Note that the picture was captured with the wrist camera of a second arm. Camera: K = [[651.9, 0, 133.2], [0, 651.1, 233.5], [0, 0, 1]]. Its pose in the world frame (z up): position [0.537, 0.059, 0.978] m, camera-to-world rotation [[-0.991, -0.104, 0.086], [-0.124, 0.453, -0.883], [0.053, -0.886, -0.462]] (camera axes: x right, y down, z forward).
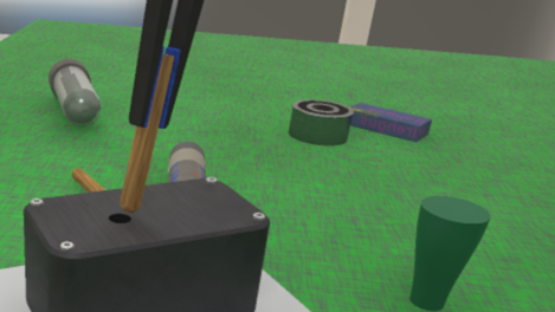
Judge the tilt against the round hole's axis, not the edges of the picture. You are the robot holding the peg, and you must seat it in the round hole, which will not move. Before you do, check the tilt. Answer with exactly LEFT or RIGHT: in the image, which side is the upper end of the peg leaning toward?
RIGHT

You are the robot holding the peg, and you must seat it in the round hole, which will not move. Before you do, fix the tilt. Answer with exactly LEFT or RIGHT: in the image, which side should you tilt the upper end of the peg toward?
LEFT

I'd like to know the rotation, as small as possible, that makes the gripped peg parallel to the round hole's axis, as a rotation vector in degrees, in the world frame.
[-12, 8, 0]

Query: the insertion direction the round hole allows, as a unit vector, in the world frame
[0.00, 0.00, -1.00]

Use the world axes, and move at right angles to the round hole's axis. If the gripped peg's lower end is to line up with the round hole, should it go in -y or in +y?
+y

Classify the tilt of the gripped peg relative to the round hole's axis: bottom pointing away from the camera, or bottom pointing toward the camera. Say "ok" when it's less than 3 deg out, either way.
toward

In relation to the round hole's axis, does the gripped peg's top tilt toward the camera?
no

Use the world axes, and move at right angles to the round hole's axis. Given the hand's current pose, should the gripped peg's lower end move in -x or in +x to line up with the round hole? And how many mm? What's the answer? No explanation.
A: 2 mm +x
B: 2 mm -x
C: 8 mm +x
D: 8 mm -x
A

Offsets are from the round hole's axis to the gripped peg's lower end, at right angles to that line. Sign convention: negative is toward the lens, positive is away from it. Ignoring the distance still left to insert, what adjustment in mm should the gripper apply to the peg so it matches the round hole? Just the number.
-3

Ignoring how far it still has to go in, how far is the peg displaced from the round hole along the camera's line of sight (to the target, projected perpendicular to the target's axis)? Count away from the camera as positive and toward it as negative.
+3 mm
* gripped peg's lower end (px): x=128, y=211
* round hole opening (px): x=119, y=218
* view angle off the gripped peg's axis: 76 deg
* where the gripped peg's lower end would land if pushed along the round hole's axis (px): x=128, y=215
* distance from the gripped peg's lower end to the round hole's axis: 4 mm
